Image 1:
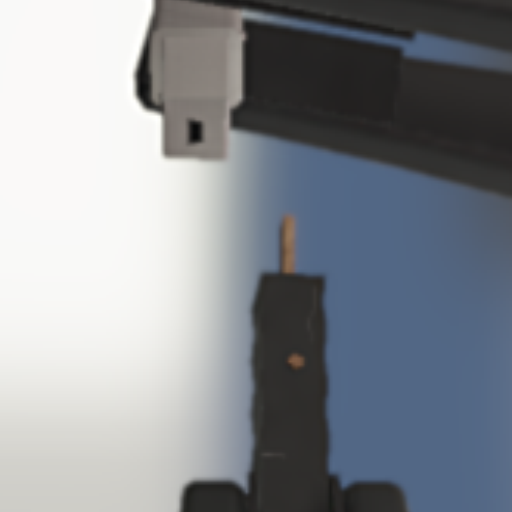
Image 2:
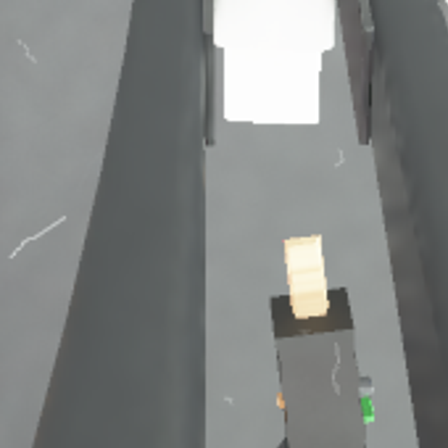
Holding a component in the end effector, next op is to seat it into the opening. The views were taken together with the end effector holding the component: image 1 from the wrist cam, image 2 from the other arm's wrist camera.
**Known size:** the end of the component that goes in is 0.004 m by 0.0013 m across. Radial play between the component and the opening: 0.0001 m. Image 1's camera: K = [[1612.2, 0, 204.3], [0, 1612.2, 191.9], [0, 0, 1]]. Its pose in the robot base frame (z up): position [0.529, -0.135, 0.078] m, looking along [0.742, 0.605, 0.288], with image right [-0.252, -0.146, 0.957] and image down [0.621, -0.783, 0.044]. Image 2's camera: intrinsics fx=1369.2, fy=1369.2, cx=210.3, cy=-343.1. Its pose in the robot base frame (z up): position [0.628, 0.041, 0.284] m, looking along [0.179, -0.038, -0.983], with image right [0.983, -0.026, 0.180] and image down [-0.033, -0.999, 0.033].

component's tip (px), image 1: (286,222)
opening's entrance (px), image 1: (195,132)
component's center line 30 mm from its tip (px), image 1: (289,473)
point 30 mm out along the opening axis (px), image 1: (189,349)
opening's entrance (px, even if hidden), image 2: (272,106)
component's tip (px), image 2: (302,241)
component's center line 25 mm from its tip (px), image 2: (326,435)
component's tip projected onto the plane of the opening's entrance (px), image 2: (303,157)
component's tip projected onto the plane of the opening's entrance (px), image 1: (285,154)
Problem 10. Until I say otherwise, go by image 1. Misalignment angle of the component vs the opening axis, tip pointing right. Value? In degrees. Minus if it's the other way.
0
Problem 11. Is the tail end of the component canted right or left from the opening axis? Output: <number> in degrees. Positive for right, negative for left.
0
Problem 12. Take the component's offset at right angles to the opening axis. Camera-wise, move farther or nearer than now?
Nearer
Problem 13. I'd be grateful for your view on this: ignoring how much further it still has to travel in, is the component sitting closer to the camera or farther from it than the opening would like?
farther
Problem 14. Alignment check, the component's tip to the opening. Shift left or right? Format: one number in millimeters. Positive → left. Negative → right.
10
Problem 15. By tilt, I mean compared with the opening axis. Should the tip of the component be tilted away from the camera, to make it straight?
Yes
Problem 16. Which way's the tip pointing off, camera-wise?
Toward the camera.
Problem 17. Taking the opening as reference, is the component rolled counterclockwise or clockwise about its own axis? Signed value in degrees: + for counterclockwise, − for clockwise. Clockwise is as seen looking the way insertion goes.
-6
